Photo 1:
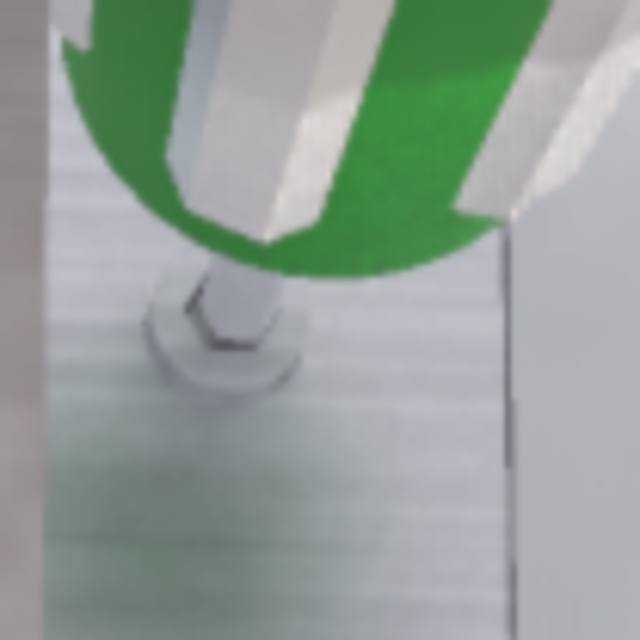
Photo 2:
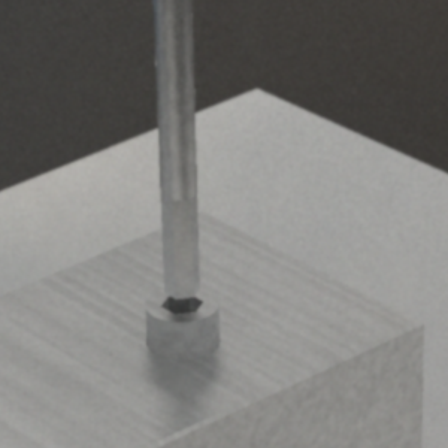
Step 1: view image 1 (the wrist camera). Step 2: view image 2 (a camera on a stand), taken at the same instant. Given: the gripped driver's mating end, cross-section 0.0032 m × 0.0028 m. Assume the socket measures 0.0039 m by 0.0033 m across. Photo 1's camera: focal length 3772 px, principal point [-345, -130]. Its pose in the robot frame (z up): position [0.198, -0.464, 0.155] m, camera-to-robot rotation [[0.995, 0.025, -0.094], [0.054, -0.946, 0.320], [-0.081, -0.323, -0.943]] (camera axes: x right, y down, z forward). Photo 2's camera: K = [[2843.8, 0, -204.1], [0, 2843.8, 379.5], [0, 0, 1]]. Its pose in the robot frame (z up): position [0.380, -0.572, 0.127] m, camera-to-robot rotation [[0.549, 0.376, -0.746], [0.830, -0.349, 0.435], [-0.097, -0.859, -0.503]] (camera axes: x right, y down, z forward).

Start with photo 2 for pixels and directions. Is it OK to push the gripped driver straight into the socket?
Yes. It's lined up and straight, so guide it straight in.
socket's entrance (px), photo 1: [231, 310]
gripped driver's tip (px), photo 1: [239, 307]
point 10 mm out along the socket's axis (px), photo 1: [247, 255]
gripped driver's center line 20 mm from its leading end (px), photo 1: [275, 186]
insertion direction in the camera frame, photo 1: [0.08, 0.32, 0.94]
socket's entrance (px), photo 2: [182, 304]
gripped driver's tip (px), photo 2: [182, 292]
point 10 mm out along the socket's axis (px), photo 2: [178, 204]
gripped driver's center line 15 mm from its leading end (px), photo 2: [177, 140]
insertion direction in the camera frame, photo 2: [0.10, 0.86, 0.50]
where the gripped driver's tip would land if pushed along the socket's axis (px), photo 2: [182, 305]
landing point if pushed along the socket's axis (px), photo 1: [236, 314]
